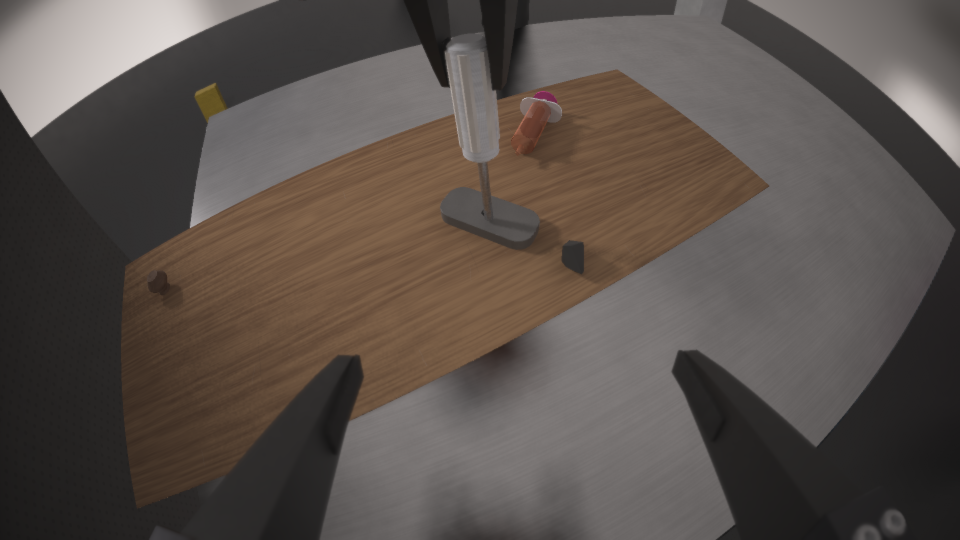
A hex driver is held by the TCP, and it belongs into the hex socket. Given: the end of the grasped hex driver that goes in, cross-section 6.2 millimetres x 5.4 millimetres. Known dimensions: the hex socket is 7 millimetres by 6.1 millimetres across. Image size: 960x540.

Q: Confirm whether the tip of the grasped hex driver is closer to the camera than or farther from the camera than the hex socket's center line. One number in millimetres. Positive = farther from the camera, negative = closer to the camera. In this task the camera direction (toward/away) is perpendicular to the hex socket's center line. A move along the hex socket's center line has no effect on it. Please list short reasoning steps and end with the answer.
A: Leading end at (488, 218), hex socket at (485, 212)
Gap along the axis ≈ 1.9 mm
Pushed straight in, it lands at (489, 220)
Its miss has a component of 7.9 px closer to the camera
Scale that way ≈ 1.06 px/mm
Offset = 7.9 / 1.06 = 7.5 mm
=> -7.5
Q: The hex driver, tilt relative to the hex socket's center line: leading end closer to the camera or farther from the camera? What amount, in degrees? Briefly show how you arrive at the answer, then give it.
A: If it were straight, the hex driver would be seen about 42° from end-on
It's seen about 46° from end-on
Its tail end leans 46 - 42 = 4° farther from the camera, so its leading end points closer to the camera
=> Closer, 4°
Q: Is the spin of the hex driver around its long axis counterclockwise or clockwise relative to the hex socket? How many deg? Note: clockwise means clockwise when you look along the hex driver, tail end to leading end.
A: Can't tell exactly from this view: probably between 15° clockwise and 22° counterclockwise. I'd look again from closer, or from another side.
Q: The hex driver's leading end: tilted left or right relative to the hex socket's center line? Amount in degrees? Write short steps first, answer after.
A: Leading end at (488, 218)
50 mm back along its center line: (482, 159)
If it were straight, that would be at (487, 162)
The difference has a component of 5.6 px left
At about 1.67 px/mm, that's 5.6 / 1.67 = 3.4 mm
Its tail end leans asin(3.4 / 50) = 4° that way, so its leading end points right
=> Right, 4°
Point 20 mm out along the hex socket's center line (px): (485, 192)
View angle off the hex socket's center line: 43°
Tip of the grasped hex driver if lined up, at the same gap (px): (485, 210)
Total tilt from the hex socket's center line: 5°
